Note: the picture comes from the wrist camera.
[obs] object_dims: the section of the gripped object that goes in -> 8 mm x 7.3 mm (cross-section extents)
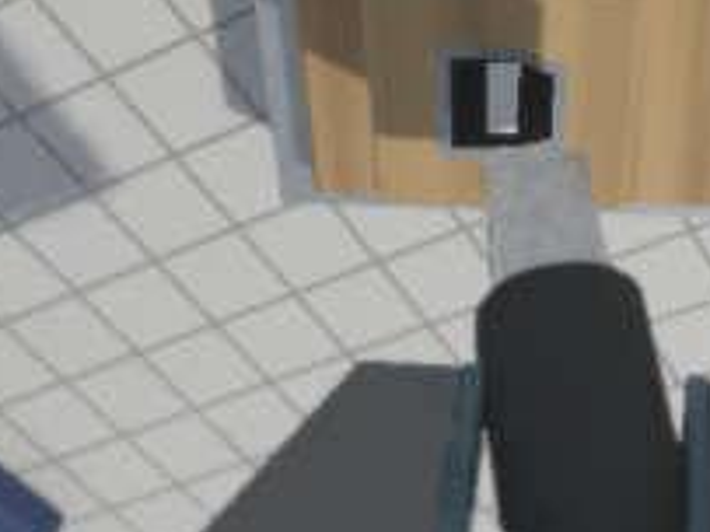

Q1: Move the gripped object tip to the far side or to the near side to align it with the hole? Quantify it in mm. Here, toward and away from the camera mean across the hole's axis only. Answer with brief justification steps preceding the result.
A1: Tip at (532, 180), hole at (501, 105)
Gap along the axis ≈ 6.2 mm
Pushed straight in, it lands at (534, 127)
Its miss has a component of 20.3 px to the far side
Scale that way ≈ 10.82 px/mm
Offset = 20.3 / 10.82 = 1.9 mm
Answer: Near side, 1.9 mm
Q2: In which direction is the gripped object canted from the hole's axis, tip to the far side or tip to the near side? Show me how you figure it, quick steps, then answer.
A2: Tip at (532, 180)
20 mm back along its center line: (576, 420)
If it were straight, that would be at (522, 389)
The difference has a component of 36.2 px to the far side
At about 10.89 px/mm, that's 36.2 / 10.89 = 3.3 mm
Its rear end leans asin(3.3 / 20) = 9° that way, so its tip points to the near side
Answer: Near side
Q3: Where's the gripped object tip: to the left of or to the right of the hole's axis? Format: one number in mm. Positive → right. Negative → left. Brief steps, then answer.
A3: Tip at (532, 180), hole at (501, 105)
Gap along the axis ≈ 6.2 mm
Pushed straight in, it lands at (534, 127)
Its miss has a component of 34.4 px right
Scale that way ≈ 13.45 px/mm
Offset = 34.4 / 13.45 = 2.6 mm
Answer: 2.6
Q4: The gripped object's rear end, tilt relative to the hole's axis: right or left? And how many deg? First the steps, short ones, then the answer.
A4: Tip at (532, 180)
20 mm back along its center line: (576, 420)
If it were straight, that would be at (522, 389)
The difference has a component of 57.9 px right
At about 16.24 px/mm, that's 57.9 / 16.24 = 3.6 mm
Its rear end leans asin(3.6 / 20) = 10° that way, so its tip points left
Answer: Right, 10 degrees
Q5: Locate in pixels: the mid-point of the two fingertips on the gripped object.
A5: (583, 405)
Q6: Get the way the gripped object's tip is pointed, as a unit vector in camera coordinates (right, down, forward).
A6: [-0.17, -0.77, 0.61]
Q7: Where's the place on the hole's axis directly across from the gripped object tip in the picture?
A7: (497, 157)
